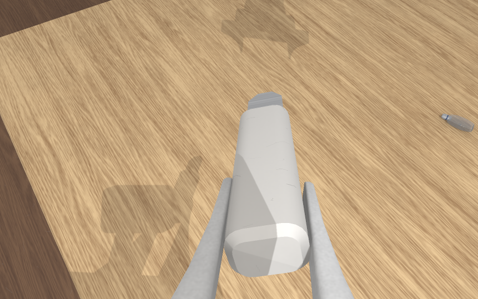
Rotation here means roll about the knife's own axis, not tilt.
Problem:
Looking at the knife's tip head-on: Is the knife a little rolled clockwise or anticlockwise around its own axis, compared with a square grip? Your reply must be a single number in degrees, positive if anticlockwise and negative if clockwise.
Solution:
-13
